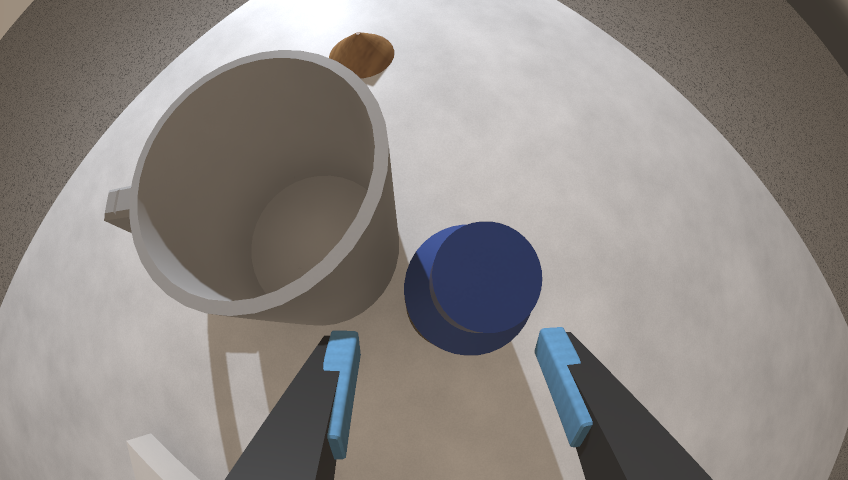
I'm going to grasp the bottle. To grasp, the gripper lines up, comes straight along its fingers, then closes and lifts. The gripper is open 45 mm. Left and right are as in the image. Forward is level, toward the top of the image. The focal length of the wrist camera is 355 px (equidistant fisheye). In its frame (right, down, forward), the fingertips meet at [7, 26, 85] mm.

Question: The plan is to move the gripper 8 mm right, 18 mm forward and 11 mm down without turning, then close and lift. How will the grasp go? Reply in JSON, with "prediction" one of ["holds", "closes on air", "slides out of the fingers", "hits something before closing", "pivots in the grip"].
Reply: {"prediction": "holds"}
